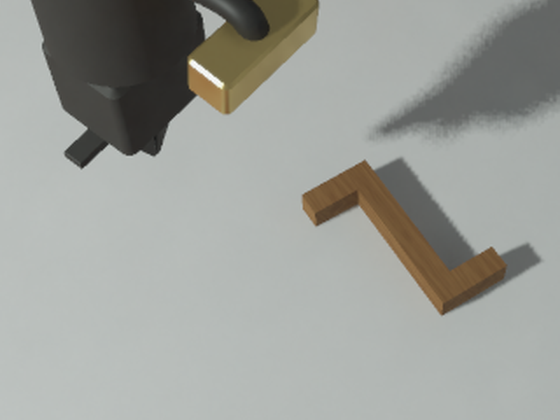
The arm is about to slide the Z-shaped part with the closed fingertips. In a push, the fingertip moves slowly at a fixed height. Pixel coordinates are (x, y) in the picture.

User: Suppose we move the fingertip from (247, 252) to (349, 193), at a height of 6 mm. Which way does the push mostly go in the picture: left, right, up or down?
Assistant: right

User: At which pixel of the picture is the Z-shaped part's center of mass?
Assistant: (402, 236)

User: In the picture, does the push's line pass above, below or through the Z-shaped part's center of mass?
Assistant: Above it

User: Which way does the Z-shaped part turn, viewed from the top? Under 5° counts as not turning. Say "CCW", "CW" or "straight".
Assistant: CW
